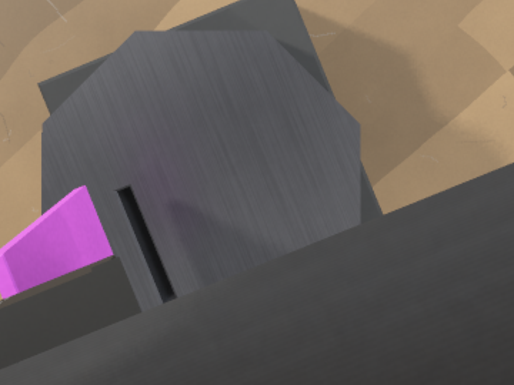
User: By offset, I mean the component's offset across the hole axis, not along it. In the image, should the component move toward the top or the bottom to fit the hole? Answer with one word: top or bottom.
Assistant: bottom

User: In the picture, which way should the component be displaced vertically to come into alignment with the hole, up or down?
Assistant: Down

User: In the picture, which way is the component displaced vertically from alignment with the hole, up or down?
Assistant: Up

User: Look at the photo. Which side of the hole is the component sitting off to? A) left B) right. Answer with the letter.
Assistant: A

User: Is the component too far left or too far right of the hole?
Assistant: left
